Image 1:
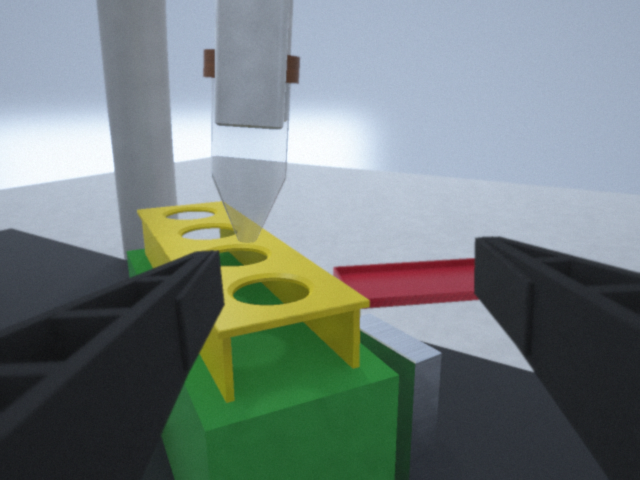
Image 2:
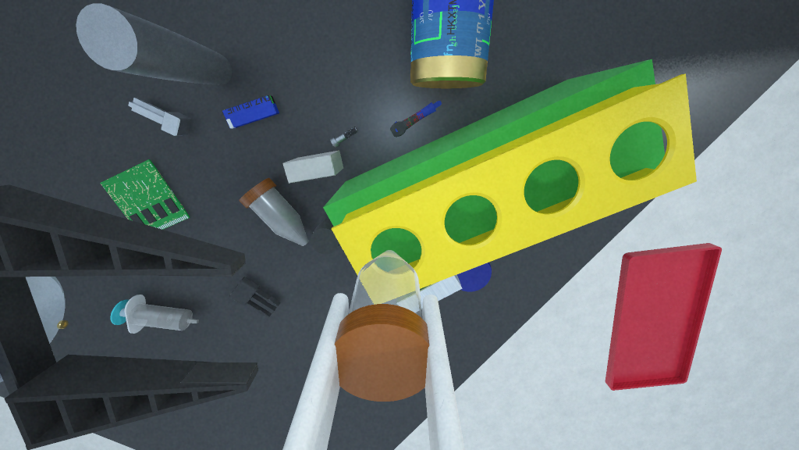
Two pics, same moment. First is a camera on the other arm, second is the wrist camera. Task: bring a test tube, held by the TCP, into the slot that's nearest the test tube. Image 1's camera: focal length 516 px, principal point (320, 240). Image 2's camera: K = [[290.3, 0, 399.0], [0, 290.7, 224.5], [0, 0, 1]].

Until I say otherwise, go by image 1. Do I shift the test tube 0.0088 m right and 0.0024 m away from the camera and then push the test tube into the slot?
Not yet. Swing the test tube's rear end 4° left, pivoting on its tip. Then make that move, and guide it straight in.
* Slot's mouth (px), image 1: (271, 287)
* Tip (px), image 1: (247, 240)
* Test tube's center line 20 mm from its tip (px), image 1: (248, 189)
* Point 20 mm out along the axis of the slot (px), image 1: (269, 241)
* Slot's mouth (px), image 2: (396, 253)
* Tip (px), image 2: (389, 255)
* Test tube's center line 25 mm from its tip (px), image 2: (387, 283)
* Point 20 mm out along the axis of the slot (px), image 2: (395, 268)
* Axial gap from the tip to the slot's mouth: 0.0215 m
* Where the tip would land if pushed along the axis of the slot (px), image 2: (390, 240)
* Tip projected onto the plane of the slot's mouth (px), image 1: (249, 291)

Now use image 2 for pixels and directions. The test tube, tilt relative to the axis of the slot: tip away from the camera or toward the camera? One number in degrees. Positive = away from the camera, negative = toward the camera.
-4

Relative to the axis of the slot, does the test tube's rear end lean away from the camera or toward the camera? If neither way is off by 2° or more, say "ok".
Away
